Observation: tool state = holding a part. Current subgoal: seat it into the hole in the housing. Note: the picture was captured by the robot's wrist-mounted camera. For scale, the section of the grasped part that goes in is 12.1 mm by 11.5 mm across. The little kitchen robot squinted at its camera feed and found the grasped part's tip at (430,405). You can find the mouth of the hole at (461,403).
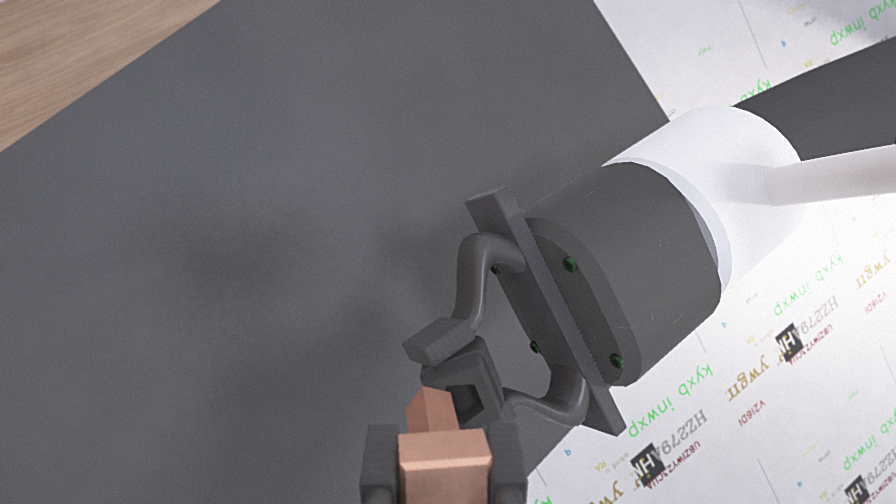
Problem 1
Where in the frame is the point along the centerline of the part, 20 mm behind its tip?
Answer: (438,450)
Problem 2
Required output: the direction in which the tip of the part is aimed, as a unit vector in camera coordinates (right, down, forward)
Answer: [-0.11, -0.26, 0.96]
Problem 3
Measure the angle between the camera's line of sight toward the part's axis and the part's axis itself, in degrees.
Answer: 30
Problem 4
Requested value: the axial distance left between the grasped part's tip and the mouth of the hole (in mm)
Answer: 9.4
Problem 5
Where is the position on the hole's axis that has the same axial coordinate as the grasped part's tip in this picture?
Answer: (461,417)
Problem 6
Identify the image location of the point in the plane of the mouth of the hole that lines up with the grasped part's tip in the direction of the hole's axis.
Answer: (432,391)
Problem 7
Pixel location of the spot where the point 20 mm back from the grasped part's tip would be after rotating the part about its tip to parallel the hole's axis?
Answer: (424,442)
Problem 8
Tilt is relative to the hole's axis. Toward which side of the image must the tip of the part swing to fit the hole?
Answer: Right
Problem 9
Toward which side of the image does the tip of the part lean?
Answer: Left
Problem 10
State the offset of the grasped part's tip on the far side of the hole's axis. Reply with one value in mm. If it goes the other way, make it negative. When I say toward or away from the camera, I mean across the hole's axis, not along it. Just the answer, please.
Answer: -2.4
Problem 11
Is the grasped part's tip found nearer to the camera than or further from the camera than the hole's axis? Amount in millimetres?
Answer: 2.4 mm nearer
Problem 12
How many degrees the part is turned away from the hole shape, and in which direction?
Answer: 21° clockwise
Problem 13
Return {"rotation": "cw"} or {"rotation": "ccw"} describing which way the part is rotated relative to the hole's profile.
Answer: {"rotation": "cw"}
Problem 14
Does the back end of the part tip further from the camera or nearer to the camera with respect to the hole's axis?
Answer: further
